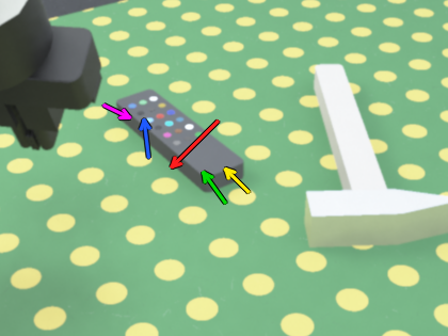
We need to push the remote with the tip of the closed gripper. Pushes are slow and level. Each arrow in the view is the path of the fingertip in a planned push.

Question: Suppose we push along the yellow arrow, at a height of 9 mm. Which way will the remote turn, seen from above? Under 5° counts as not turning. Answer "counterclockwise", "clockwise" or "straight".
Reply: straight
